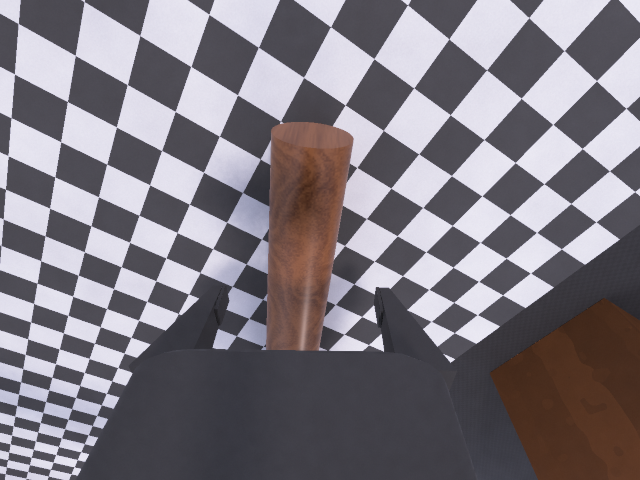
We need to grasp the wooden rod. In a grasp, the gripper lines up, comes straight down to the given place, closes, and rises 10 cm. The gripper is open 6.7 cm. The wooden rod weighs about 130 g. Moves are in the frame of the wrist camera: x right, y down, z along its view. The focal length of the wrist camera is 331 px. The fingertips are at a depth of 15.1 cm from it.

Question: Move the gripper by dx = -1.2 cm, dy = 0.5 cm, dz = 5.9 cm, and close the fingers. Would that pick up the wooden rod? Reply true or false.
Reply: true
